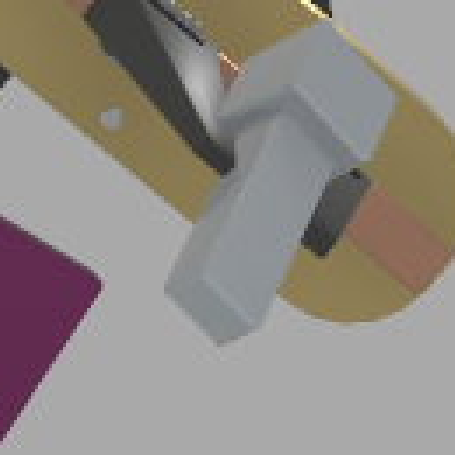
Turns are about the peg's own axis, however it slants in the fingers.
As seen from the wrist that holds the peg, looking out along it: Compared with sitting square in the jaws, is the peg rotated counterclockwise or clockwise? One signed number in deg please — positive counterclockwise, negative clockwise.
+11
